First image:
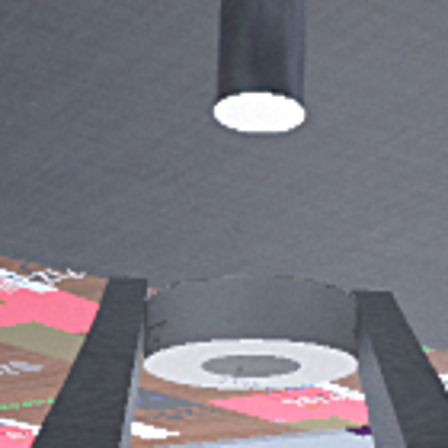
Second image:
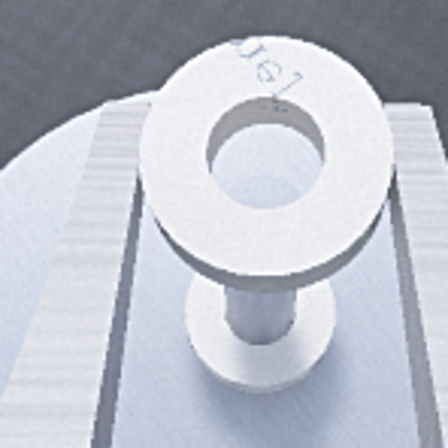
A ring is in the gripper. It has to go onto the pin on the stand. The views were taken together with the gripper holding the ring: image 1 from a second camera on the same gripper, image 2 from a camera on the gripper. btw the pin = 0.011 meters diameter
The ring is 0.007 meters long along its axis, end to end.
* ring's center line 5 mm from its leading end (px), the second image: (266, 159)
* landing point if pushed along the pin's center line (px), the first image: (258, 101)
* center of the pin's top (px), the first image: (259, 113)
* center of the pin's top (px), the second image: (263, 217)
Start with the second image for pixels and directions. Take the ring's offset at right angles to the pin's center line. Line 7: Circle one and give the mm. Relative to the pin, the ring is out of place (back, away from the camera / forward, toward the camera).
Forward, toward the camera, 4 mm
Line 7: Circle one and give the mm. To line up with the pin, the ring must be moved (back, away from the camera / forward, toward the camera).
Back, away from the camera, 4 mm
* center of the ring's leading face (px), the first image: (250, 305)
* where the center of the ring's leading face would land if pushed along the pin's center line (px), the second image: (264, 245)
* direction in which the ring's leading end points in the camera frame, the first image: [0.00, -0.96, 0.29]
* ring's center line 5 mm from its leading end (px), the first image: (250, 347)
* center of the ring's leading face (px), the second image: (267, 176)
